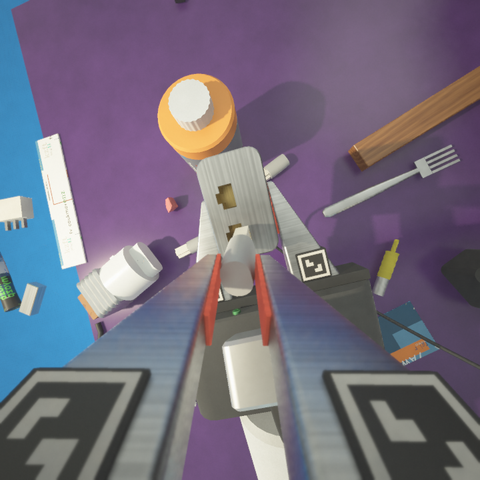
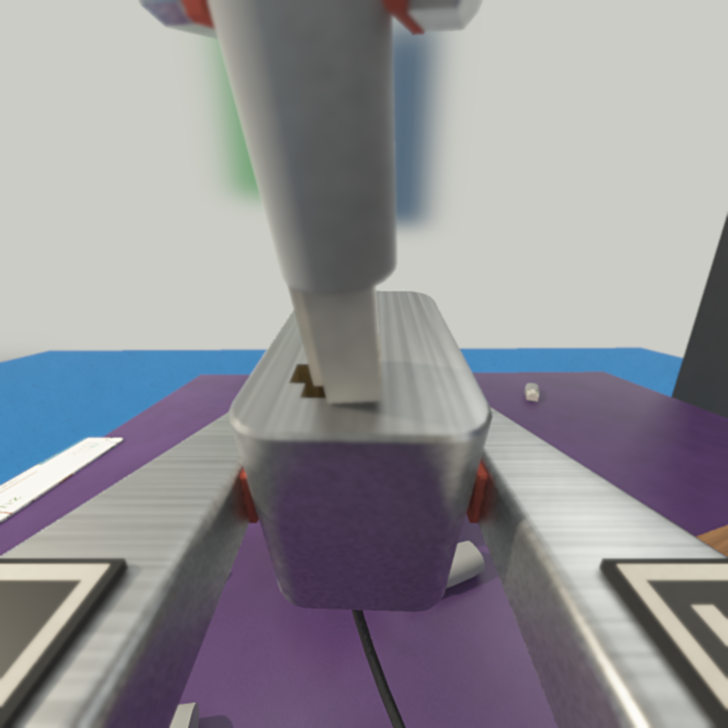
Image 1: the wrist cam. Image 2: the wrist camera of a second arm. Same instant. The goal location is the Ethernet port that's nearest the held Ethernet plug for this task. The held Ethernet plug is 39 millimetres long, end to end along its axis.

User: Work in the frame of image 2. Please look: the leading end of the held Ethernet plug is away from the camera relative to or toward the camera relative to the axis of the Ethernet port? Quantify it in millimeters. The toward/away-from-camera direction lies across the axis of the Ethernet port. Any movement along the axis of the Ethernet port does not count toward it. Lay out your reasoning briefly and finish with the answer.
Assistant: Image 2: tip at [356, 372], Ethernet port at [332, 373]
Image 1: tip at [244, 237], Ethernet port at [237, 235]
Let g be the gap along the axis, d the offset away from image 2's camera, and s the offset to the right in image 2
s ≈ 3.4 mm
In image 2 it looks -0.1 mm out along the axis: 0.85 g + 0.53 d - 0.02 s = -0.1
In image 1 it looks -0.4 mm out along the axis: 0.21 g - 0.77 d - 0.61 s = -0.4
Solving: g = 1.1 mm, d = -1.9 mm
Answer: toward, 1.9 mm

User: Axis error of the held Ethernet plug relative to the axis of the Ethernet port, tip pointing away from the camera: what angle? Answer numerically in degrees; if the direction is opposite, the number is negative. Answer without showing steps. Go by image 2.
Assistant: 8

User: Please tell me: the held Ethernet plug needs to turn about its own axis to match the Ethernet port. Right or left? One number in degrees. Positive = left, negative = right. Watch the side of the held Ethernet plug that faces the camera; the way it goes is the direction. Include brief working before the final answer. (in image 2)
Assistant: Across its tip, its midline runs from [324, 374] to [388, 370]
Matched to the Ethernet port, that would run from [324, 374] to [388, 371]
So it's rolled about 0°
Answer: 0

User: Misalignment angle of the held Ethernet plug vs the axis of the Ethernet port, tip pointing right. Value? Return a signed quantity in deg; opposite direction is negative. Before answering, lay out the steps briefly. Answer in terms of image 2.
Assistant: Tip at [356, 372]
30 mm back along its center line: [315, 69]
If it were straight, that would be at [351, 79]
The difference has a component of 35.8 px left
At about 12.39 px/mm, that's 35.8 / 12.39 = 2.9 mm
Its rear end leans asin(2.9 / 30) = 6° that way, so its tip points right
Answer: 6

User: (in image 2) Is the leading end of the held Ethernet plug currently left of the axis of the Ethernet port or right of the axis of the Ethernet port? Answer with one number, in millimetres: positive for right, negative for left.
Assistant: 3.4

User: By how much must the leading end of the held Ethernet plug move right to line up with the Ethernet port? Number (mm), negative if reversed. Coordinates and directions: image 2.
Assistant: -3.4

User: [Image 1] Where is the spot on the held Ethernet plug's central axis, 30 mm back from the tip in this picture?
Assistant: [239, 266]

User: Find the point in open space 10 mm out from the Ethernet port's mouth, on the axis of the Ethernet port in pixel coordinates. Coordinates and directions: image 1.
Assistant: [236, 239]

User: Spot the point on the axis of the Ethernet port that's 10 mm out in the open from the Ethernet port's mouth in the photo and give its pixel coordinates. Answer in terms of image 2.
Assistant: [327, 306]

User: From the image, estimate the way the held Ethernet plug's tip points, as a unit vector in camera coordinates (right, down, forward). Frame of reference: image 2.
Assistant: [0.09, 0.77, 0.63]

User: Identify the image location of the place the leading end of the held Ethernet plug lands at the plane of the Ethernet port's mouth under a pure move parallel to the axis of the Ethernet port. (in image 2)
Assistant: [356, 379]

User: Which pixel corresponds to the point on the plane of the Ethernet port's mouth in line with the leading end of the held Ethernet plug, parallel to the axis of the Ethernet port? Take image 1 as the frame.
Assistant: [244, 236]

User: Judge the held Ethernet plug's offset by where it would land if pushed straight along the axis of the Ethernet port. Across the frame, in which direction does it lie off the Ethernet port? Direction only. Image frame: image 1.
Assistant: right

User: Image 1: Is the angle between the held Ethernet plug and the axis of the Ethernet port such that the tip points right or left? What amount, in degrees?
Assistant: right, 2 degrees
